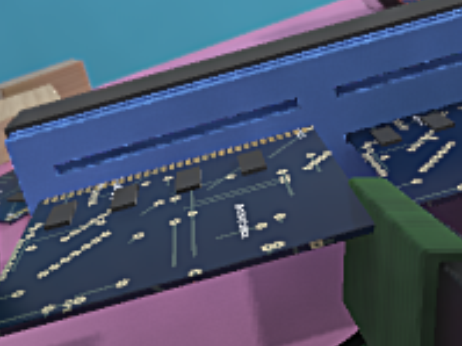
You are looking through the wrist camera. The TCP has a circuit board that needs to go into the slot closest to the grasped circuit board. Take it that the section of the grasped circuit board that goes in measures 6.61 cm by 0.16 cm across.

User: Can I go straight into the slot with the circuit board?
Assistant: Yes. It's lined up and straight, so slide it straight in.
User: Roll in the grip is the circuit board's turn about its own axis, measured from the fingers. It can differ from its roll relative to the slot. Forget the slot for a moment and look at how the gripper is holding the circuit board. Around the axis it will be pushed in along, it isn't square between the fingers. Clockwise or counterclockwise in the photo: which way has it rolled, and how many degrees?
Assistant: counterclockwise, 16.6 degrees
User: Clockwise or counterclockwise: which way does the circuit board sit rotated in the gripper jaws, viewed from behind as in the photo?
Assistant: Counterclockwise
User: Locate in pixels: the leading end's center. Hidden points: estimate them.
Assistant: (177, 165)
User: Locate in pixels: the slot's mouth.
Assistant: (177, 137)
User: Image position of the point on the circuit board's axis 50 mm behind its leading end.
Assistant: (175, 262)
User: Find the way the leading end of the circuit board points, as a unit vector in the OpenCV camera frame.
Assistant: [-0.08, -0.23, 0.97]
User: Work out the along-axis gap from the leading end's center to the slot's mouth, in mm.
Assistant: 24.0 mm
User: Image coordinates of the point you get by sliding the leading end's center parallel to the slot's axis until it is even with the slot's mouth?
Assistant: (177, 137)
